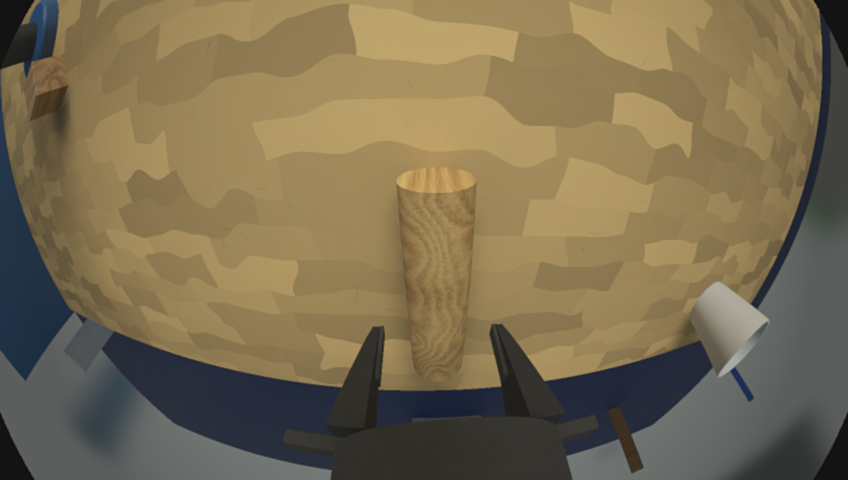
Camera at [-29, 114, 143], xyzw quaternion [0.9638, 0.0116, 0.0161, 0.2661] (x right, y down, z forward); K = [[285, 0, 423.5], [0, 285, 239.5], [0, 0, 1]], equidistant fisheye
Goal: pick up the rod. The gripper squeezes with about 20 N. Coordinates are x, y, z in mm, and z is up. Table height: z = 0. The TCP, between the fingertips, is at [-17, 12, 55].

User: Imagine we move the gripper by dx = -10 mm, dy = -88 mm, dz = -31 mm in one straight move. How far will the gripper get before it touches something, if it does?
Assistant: About 69 mm

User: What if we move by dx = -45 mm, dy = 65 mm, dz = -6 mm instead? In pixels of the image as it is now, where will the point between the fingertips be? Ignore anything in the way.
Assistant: [325, 193]

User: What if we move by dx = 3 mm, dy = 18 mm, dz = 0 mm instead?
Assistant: [446, 303]

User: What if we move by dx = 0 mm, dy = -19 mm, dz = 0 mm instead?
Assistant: [436, 354]

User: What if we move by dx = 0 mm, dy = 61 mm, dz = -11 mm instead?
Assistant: [445, 198]
